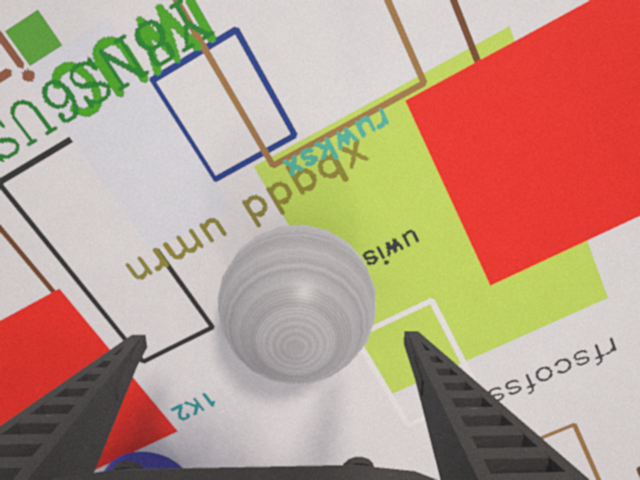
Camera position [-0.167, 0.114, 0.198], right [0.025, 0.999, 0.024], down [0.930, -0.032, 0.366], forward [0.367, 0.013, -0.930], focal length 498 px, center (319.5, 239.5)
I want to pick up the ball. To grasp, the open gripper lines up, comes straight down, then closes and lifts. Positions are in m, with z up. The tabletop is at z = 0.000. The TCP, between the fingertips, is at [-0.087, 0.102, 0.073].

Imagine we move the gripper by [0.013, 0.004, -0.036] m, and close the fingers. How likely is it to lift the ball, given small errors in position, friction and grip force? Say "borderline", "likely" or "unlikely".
borderline
